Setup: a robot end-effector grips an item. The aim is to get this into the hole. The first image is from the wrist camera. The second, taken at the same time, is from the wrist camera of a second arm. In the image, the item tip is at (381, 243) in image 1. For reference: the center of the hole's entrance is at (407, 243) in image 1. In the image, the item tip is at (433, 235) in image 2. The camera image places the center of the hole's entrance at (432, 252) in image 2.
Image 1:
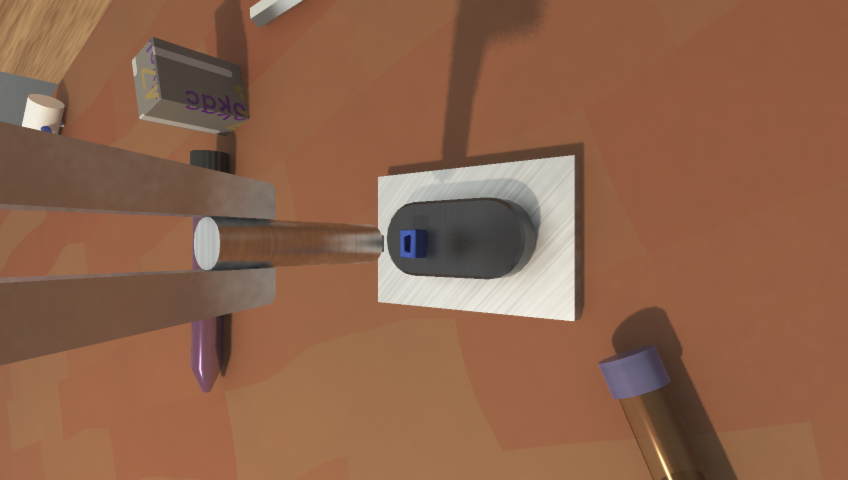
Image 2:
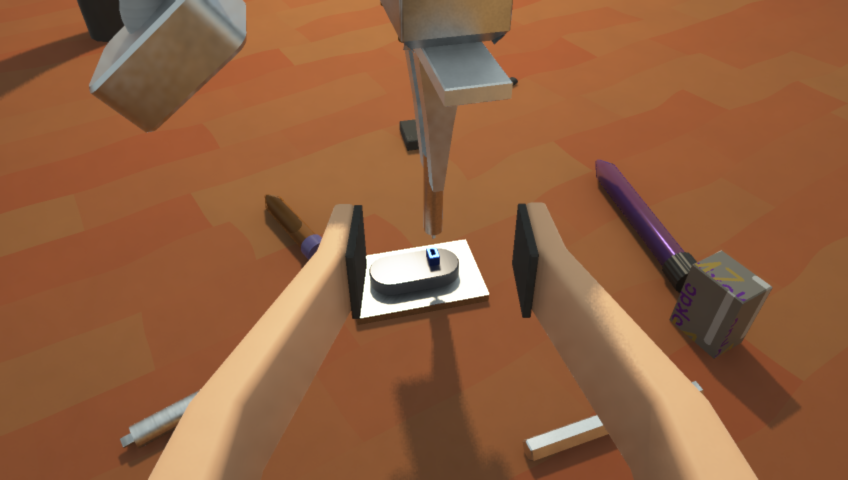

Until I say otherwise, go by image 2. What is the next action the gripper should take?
It's lined up and straight, so slide it straight in.
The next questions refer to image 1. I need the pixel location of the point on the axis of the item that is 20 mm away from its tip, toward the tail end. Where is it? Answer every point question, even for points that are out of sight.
(323, 243)
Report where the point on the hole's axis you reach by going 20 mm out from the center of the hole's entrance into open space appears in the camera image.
(356, 243)
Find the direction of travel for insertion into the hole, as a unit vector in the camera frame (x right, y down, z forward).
[0.59, 0.01, 0.80]
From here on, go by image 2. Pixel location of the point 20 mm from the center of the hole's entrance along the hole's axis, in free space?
(433, 221)
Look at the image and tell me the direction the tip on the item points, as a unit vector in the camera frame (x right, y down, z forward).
[0.01, 0.74, 0.67]
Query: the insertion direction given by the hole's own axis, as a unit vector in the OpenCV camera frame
[0.01, 0.74, 0.67]
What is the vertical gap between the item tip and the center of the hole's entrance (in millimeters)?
10.8
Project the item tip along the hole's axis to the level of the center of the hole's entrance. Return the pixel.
(432, 252)
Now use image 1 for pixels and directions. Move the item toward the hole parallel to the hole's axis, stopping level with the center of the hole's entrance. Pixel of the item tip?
(407, 243)
